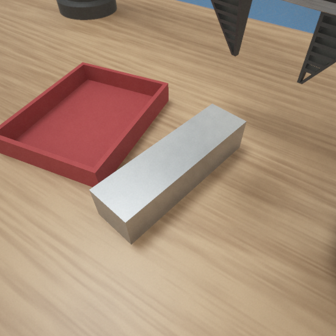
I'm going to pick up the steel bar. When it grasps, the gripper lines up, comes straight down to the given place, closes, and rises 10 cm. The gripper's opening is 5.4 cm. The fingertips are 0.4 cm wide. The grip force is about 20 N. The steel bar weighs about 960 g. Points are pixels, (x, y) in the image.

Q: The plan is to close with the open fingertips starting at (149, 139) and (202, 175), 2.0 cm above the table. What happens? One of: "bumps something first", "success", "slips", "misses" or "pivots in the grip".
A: success
